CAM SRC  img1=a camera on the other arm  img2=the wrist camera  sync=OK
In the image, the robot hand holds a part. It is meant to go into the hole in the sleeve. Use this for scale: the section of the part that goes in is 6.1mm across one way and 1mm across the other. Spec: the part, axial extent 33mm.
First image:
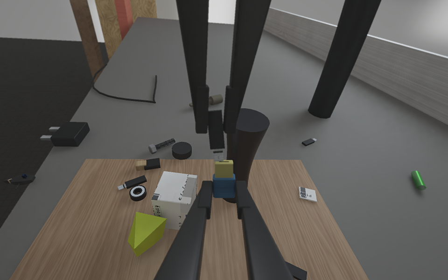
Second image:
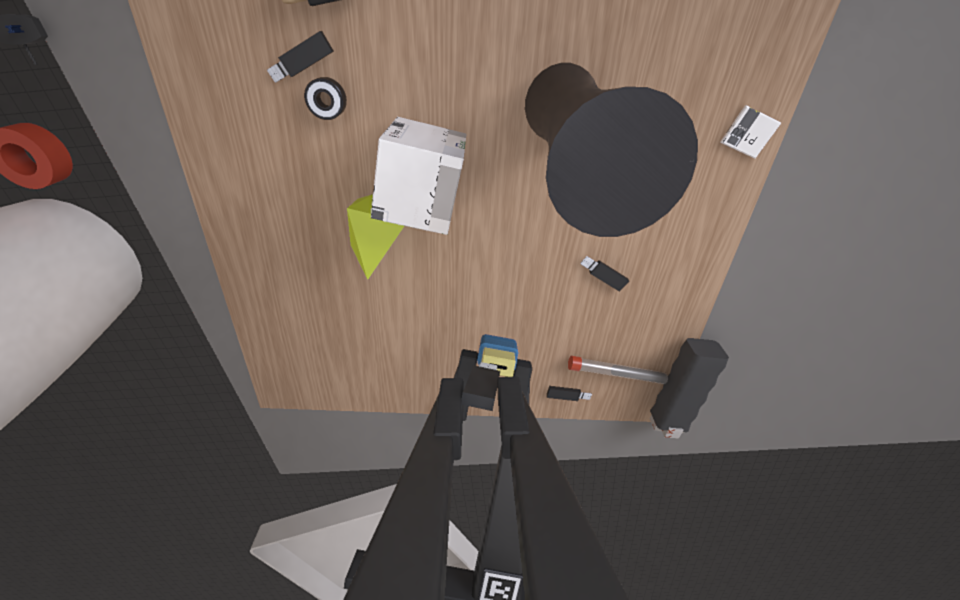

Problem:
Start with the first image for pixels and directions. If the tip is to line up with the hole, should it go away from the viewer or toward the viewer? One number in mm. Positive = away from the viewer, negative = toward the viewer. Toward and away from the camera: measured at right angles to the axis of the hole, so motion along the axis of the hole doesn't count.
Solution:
-0.2
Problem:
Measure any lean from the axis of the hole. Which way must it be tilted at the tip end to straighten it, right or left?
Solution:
left
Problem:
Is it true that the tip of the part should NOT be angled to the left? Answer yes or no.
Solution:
no
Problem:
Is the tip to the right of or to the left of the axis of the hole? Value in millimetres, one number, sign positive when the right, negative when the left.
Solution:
-3.3
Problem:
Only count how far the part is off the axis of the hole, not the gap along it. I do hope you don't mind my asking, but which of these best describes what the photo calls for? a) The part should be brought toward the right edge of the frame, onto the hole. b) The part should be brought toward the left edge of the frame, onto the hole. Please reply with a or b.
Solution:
a
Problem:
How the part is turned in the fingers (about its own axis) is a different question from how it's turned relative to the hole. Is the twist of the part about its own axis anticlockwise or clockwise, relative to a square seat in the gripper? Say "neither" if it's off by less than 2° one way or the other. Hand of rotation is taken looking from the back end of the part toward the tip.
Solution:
clockwise
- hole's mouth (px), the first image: [223, 161]
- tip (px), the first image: [218, 161]
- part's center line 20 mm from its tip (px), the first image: [216, 130]
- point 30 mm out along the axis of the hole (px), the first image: [223, 115]
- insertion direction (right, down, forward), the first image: [0.00, 0.97, 0.26]
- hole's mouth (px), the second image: [497, 366]
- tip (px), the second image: [488, 364]
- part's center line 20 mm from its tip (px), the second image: [482, 385]
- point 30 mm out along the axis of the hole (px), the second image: [498, 401]
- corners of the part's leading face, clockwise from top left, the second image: [480, 361], [497, 365], [496, 367], [480, 364]
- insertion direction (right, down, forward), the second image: [0.03, -0.18, 0.98]
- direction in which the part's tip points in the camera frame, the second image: [0.11, -0.17, 0.98]
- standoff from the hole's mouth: 0.4 mm
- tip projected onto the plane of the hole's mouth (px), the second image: [488, 364]
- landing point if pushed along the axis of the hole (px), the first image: [218, 161]
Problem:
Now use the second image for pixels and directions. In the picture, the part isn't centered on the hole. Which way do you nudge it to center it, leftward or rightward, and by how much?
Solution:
Rightward, 3.3 mm
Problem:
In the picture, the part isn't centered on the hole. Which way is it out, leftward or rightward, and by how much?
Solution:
Leftward, 3.3 mm
